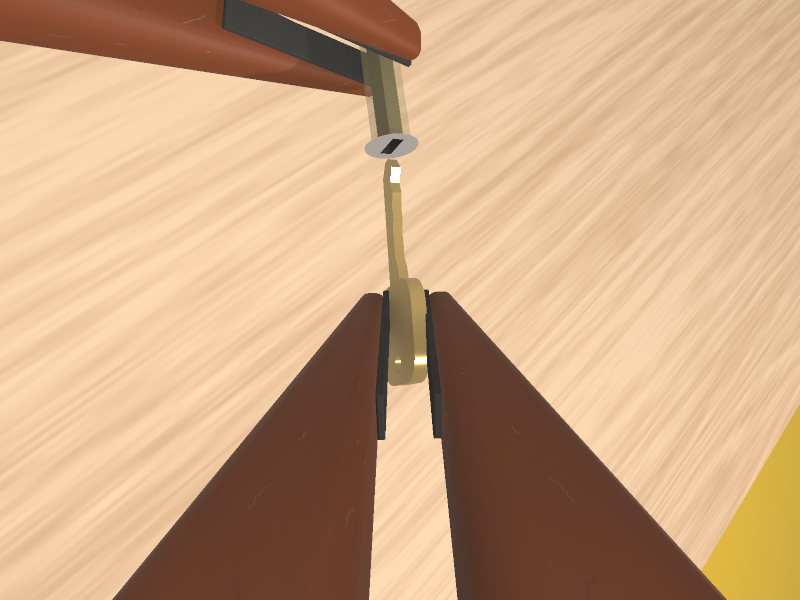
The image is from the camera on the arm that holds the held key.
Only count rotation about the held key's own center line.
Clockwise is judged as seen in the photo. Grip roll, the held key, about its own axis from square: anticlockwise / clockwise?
Clockwise
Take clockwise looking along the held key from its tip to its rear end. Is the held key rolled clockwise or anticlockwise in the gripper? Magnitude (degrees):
19 degrees anticlockwise
